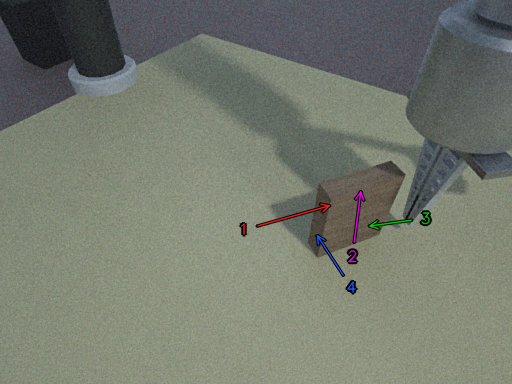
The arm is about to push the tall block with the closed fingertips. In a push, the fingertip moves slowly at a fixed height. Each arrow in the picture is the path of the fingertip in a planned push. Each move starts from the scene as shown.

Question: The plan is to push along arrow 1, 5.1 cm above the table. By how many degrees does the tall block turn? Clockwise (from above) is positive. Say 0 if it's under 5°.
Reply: 0

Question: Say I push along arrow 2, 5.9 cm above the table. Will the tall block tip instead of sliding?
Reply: Yes.

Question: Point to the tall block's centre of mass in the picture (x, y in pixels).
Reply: [352, 211]
